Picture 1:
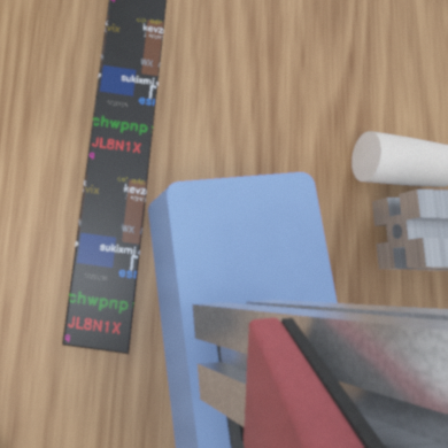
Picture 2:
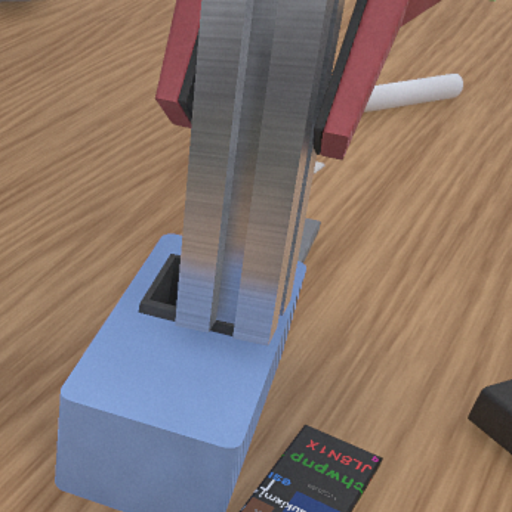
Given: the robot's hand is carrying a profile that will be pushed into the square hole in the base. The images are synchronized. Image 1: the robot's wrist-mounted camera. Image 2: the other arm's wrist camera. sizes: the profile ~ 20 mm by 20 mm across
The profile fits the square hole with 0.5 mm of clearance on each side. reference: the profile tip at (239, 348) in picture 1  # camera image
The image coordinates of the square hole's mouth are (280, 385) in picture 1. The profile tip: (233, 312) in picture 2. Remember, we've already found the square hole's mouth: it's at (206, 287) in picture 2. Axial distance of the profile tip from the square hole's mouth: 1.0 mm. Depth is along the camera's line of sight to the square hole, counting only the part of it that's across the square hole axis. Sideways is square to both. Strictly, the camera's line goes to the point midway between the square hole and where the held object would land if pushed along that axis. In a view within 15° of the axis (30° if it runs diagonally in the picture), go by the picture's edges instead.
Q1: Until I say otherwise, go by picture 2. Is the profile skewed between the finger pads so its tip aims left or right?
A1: right
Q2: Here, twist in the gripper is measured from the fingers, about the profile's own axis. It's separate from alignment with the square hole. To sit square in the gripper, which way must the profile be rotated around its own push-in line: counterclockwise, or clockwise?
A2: It must be rotated counterclockwise, by 2.6 degrees.
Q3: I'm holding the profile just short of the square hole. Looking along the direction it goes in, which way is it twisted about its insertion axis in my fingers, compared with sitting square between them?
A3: Clockwise
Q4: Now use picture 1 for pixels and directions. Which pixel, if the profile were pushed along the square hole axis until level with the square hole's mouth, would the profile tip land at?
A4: (238, 347)
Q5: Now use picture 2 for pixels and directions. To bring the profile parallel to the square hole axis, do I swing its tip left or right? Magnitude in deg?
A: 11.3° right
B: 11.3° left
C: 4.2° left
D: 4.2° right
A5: C
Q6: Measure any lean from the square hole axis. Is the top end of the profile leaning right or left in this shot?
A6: Left.
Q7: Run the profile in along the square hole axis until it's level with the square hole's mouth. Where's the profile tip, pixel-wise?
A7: (232, 315)
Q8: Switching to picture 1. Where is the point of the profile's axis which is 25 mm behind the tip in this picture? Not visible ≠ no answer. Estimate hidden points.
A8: (299, 365)
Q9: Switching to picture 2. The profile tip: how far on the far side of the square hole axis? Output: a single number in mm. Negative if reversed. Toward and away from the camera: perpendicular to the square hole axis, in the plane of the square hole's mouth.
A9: -9.8
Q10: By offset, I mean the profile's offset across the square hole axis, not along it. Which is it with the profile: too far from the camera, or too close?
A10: Too close to the camera, 9.8 mm.
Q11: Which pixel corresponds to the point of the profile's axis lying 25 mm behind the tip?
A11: (247, 207)
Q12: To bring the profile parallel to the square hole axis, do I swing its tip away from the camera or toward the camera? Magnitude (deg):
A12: 1.1° away
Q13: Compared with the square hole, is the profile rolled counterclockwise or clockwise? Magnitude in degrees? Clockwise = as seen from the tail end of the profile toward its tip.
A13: 2.6° clockwise
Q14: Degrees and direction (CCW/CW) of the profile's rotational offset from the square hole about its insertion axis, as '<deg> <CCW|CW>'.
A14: 2.6 CW
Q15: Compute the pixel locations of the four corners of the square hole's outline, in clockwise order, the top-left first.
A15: (175, 257), (261, 276), (240, 322), (149, 299)
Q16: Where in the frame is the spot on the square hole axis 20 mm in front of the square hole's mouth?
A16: (221, 210)
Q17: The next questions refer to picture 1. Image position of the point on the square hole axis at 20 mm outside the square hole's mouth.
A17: (326, 405)
